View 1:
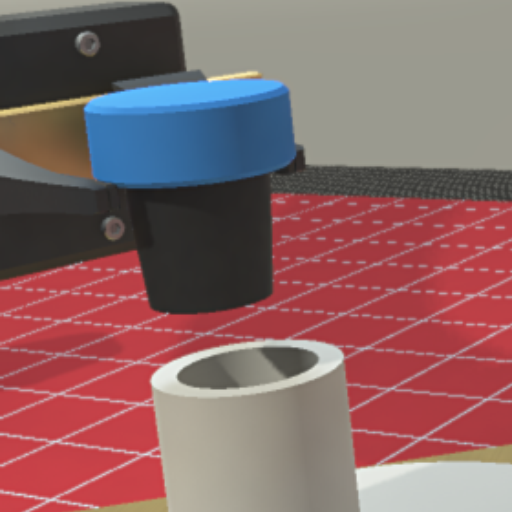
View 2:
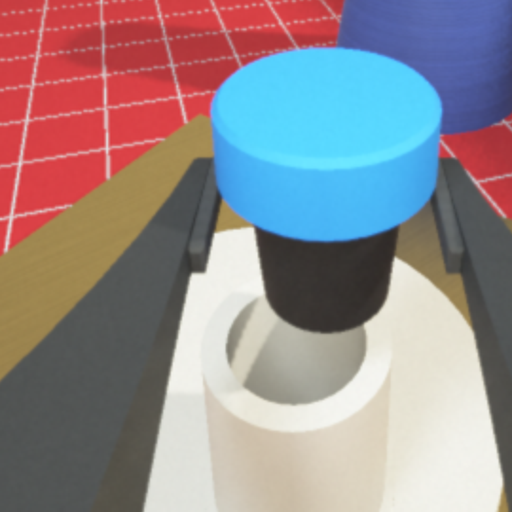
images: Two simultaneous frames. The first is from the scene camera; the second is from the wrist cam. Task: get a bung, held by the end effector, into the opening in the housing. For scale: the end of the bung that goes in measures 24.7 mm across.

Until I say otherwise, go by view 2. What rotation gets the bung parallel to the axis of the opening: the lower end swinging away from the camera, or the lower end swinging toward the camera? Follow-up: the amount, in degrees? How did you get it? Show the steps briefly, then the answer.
If it were straight, the bung would be seen about 45° from end-on
It's seen about 45° from end-on
Its back end leans 45 - 45 = 0°
Final answer: 0 deg

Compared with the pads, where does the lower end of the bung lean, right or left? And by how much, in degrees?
0 deg

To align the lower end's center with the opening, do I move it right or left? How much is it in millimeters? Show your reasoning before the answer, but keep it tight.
Lower end at (326, 281), opening at (296, 339)
Gap along the axis ≈ 14.2 mm
Pushed straight in, it lands at (326, 341)
Its miss has a component of 29.7 px right
Scale that way ≈ 5.55 px/mm
Offset = 29.7 / 5.55 = 5.4 mm
Final answer: 5.4 mm left

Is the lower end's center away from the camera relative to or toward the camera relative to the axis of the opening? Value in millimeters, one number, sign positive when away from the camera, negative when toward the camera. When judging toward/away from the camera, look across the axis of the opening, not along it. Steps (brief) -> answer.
View 2: lower end at (326, 281), opening at (296, 339)
View 1: lower end at (211, 297), opening at (248, 366)
Let g be the gap along the axis, d the offset away from view 2's camera, and s the offset to the right in view 2
s ≈ 5.4 mm
In view 2 it looks 8.7 mm out along the axis: 0.66 g + 0.75 d - 0.02 s = 8.7
In view 1 it looks 13.0 mm out along the axis: 0.96 g - 0.23 d - 0.15 s = 13.0
Solving: g = 14.2 mm, d = -0.8 mm
Final answer: -0.8
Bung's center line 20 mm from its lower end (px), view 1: (198, 187)
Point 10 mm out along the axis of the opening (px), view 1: (241, 313)
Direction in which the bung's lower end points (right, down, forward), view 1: [0.07, 0.98, 0.21]
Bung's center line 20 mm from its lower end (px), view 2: (326, 185)
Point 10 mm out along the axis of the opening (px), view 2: (295, 298)
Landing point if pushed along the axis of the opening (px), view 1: (221, 374)

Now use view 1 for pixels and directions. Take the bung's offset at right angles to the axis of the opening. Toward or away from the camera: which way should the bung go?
Away from the camera

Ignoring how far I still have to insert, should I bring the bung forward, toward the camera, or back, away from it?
I should bring it back.
